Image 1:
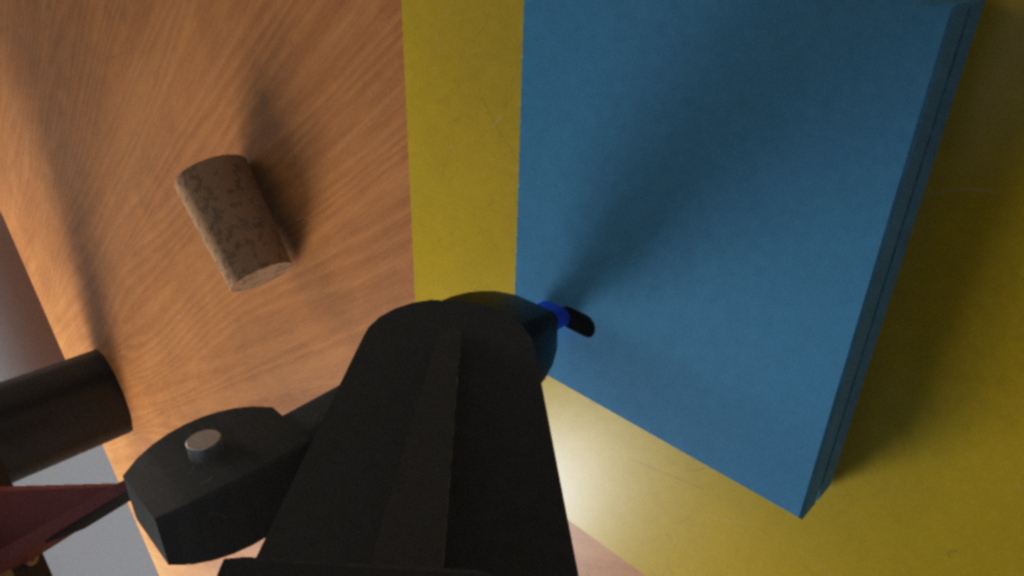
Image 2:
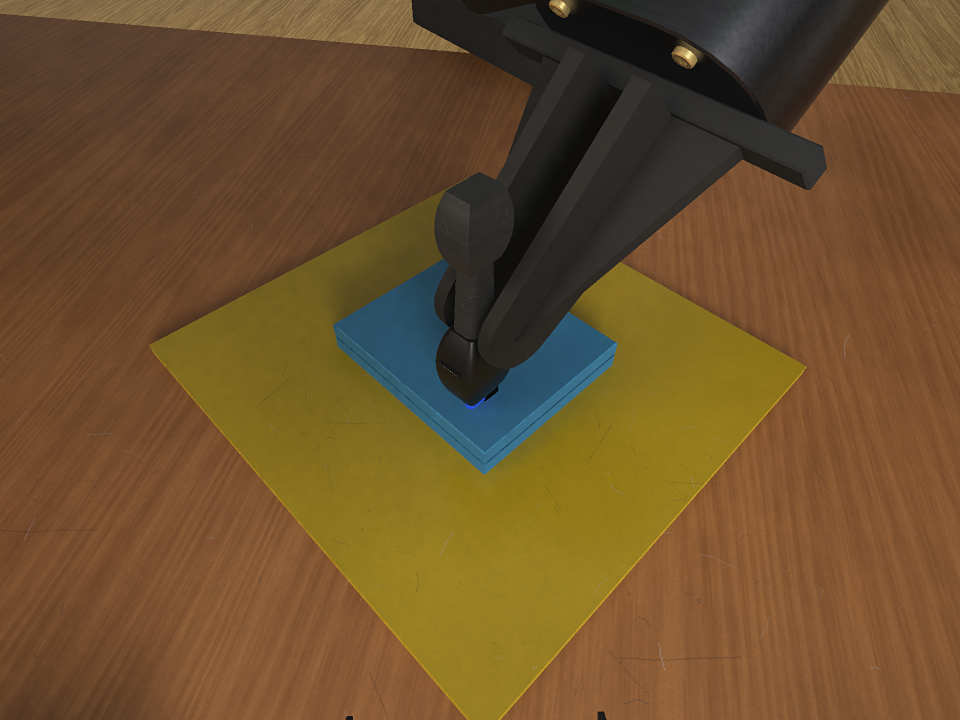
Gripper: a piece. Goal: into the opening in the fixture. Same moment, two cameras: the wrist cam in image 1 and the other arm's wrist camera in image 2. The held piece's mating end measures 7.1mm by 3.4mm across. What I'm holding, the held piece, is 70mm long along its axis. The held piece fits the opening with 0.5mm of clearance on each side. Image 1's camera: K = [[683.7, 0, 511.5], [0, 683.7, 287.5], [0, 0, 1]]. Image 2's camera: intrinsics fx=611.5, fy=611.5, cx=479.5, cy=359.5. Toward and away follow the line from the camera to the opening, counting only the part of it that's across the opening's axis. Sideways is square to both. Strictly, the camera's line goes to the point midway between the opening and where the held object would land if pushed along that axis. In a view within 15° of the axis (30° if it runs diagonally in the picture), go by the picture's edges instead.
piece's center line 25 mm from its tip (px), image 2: (475, 341)
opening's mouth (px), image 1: (577, 321)

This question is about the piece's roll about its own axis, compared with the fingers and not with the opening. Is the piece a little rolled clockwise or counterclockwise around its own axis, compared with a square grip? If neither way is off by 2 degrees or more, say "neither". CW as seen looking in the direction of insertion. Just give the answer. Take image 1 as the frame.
counterclockwise
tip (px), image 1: (555, 312)
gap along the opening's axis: 0.2 mm

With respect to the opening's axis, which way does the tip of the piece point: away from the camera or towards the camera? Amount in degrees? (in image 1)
0 degrees
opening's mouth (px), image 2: (486, 392)

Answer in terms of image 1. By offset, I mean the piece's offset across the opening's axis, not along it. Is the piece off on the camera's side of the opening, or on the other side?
the other side

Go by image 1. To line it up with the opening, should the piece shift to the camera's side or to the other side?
the camera's side
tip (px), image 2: (475, 401)
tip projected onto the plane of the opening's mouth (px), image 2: (475, 401)
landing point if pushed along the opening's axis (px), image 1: (555, 312)
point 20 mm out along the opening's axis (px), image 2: (487, 345)

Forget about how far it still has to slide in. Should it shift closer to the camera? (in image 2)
No
